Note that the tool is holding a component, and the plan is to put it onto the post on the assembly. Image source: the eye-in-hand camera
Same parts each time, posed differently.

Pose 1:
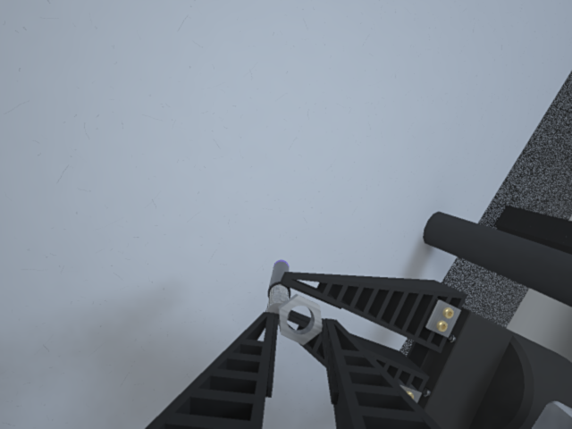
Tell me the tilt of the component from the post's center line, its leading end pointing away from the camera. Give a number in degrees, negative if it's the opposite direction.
9
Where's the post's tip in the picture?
(277, 313)
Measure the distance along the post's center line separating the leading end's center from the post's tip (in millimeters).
2

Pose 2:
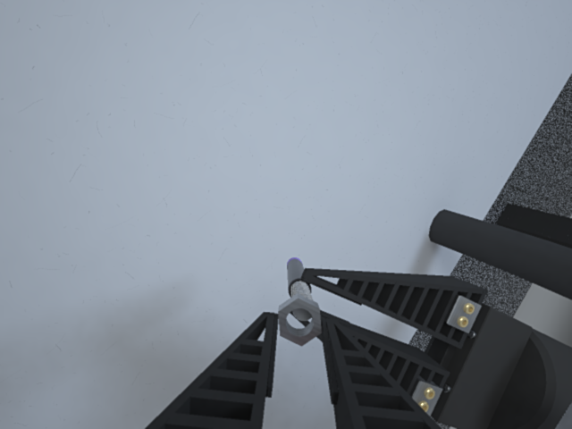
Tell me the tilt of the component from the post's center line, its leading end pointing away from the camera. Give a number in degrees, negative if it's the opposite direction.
1
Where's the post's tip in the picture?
(303, 309)
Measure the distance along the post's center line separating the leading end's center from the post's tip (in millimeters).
1

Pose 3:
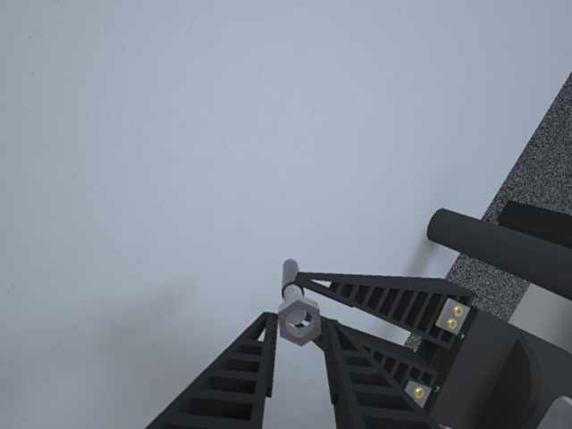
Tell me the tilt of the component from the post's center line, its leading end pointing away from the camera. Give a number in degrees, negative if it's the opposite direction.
-3
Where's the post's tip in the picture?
(294, 313)
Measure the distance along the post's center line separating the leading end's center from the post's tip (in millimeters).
6

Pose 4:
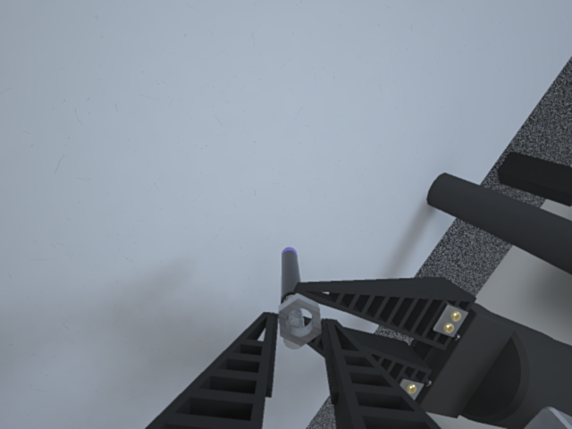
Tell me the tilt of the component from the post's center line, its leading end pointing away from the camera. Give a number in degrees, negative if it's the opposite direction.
10
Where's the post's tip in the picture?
(294, 339)
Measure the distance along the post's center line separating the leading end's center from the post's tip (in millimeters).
3

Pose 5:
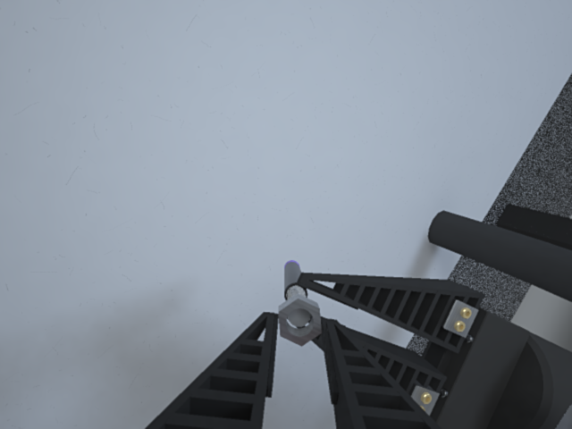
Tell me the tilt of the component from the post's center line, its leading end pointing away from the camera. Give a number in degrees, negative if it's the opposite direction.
0
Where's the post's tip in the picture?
(298, 315)
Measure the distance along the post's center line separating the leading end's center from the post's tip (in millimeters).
0

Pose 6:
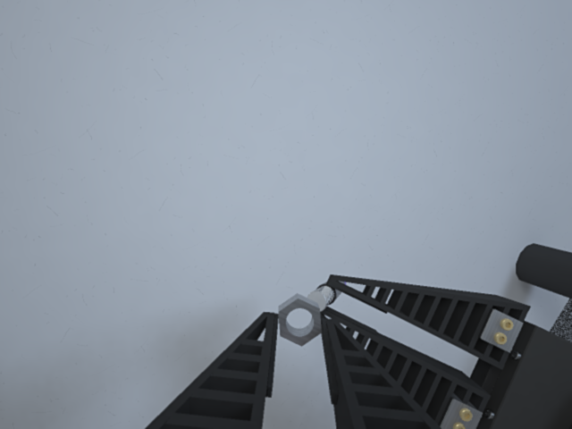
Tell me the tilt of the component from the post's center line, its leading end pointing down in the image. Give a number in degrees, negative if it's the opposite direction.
-8
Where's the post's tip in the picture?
(316, 301)
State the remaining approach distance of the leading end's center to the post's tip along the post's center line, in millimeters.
Hard to tell from nearly end-on: probably 12 to 28 mm. A side view would settle it.

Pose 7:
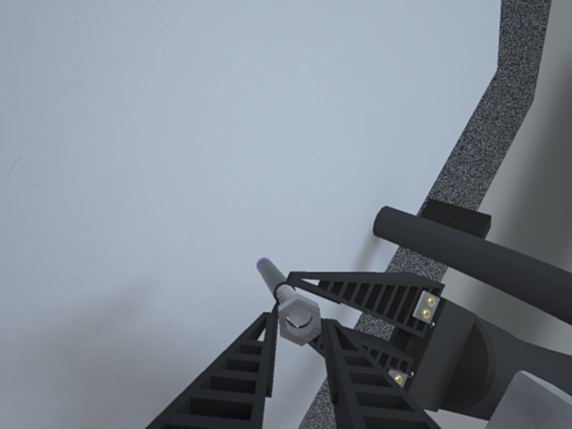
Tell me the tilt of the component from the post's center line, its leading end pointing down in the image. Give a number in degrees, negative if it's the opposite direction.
1
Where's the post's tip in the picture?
(300, 314)
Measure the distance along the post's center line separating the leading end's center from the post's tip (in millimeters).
4

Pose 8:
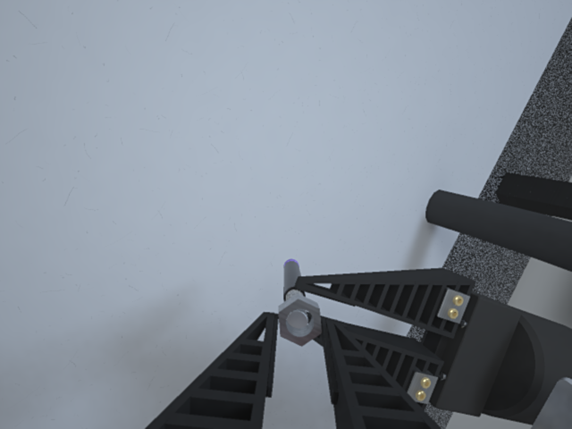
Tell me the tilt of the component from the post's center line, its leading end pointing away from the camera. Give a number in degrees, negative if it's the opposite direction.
1
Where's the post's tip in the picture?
(297, 321)
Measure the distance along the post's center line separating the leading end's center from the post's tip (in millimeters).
8
